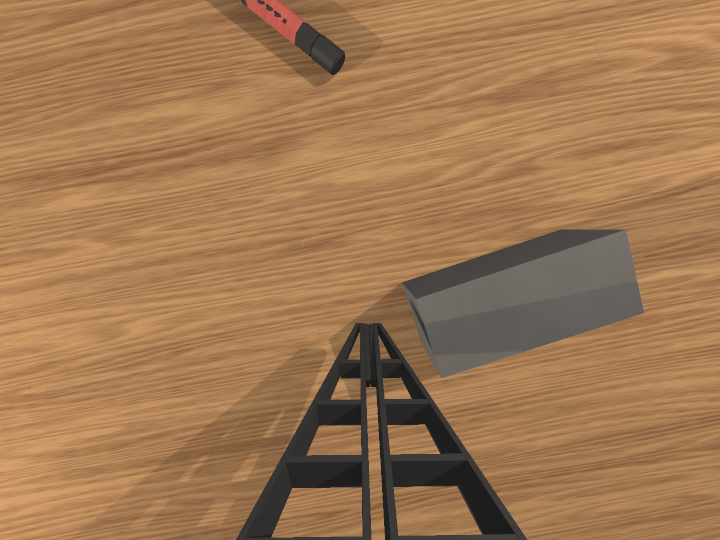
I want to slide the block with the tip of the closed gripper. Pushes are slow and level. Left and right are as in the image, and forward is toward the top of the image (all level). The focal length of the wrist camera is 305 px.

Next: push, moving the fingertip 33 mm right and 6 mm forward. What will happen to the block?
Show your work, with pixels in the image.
The push goes from (368, 327) to (443, 313).
In the image, it goes mostly right.
The center of mass is at (507, 295). Projected to the push's height, it's at (516, 299).
The push's line passes through the center of mass.
Pushing right, through the center of mass, slides it with almost no turn.
Answer: It slides along with almost no turn.
